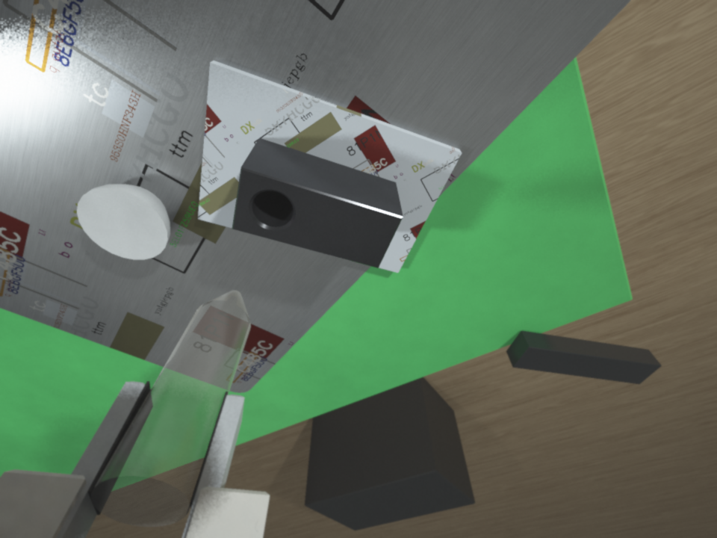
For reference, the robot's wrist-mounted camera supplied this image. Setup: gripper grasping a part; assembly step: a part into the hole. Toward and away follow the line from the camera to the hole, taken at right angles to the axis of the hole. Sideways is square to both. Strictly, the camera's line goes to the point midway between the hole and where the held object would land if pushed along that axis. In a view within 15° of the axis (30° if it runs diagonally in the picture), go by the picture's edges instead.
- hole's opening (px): x=272, y=210
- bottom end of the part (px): x=235, y=295
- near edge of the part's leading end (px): x=236, y=290
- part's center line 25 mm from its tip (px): x=216, y=336
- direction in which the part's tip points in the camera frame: [-0.05, -0.50, 0.87]
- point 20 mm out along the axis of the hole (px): x=264, y=232
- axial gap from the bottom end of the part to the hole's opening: 54 mm
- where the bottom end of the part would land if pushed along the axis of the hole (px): x=262, y=224
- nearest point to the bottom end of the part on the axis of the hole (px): x=247, y=280
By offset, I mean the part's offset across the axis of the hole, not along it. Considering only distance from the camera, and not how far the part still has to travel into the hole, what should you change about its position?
Move it closer to the camera
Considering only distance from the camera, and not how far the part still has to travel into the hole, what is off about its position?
It is too far from the camera
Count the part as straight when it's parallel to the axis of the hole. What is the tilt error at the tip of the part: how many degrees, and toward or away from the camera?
9° away from the camera
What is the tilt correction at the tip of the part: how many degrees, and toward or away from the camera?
9° toward the camera
